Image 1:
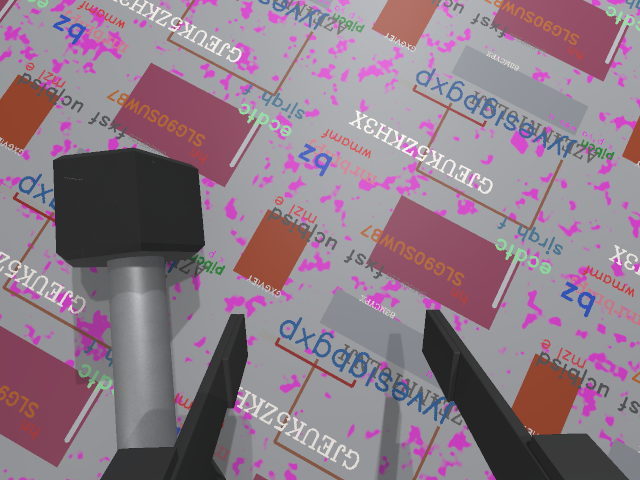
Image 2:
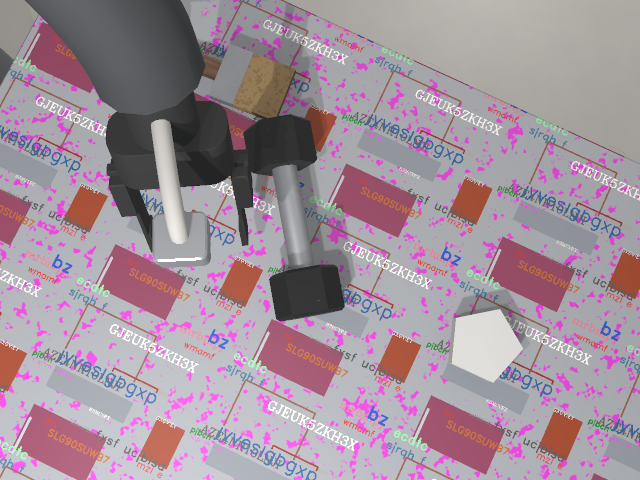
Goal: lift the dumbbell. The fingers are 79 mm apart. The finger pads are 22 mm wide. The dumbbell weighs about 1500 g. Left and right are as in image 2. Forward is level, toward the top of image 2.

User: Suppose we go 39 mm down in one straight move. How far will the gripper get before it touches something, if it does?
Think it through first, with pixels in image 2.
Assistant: Path of the gripper's tip: [200, 239] to [205, 243]
Height above the table: 38 mm to -1 mm
After 35 mm, a finger hits the table at [246, 231].
Answer: About 35 mm
